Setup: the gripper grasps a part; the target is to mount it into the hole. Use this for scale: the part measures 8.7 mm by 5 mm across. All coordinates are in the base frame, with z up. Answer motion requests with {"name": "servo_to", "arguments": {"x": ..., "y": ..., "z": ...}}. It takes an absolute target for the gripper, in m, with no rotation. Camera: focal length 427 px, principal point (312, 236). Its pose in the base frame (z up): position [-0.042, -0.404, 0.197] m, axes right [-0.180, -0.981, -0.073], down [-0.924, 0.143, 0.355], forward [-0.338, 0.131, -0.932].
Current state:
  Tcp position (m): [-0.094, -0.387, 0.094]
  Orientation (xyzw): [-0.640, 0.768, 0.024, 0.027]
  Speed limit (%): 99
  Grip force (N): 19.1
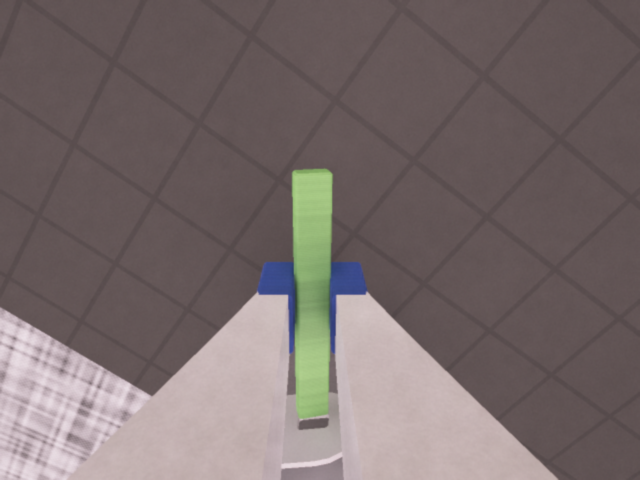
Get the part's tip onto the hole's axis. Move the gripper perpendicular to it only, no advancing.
{"name": "servo_to", "arguments": {"x": -0.094, "y": -0.387, "z": 0.095}}
